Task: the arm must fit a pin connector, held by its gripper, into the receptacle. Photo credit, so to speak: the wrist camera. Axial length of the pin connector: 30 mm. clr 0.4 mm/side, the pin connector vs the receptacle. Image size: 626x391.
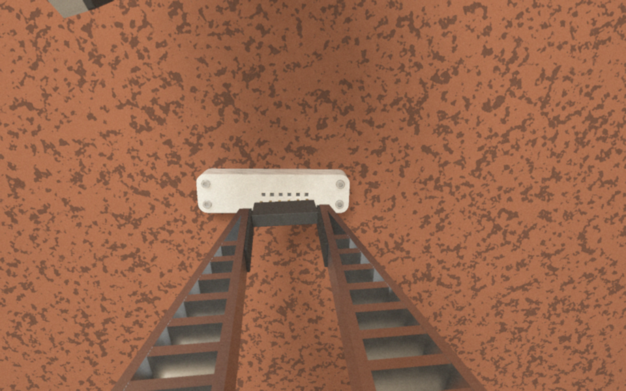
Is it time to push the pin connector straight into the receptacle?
Not yet. Tilt the pin connector's rear end 3° left, pivoting on its leading end. Turn it 2° clockwise, as seen from its rear end. Then push it straight in.
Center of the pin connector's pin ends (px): (284, 201)
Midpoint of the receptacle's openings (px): (285, 194)
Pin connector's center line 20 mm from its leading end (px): (284, 212)
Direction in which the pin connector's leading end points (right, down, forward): [-0.09, -0.28, 0.96]
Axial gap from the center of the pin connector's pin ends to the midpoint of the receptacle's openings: 12.6 mm
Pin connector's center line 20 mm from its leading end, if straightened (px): (282, 213)
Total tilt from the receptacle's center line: 3°
